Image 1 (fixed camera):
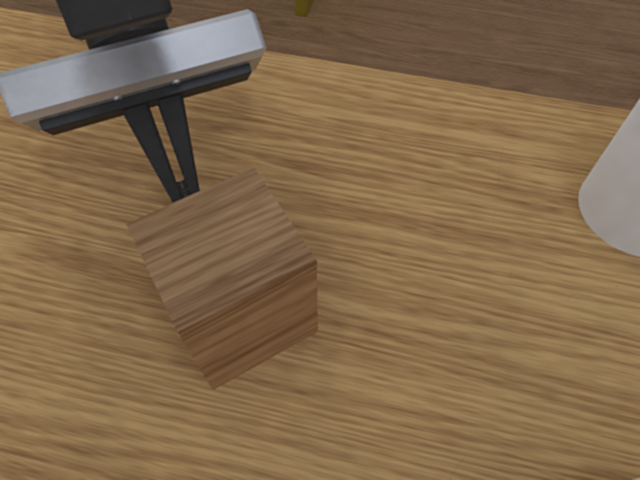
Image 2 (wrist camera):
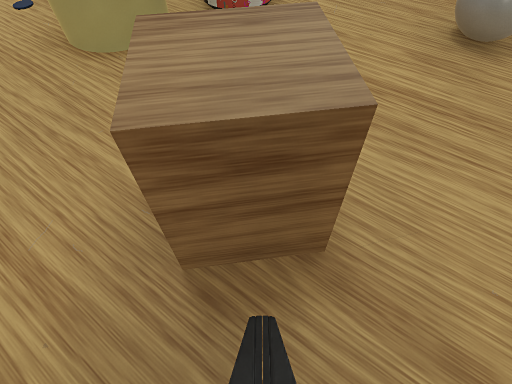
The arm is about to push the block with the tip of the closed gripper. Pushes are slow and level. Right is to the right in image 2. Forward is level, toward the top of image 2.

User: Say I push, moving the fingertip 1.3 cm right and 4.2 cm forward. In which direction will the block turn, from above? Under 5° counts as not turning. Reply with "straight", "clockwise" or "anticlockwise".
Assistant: anticlockwise
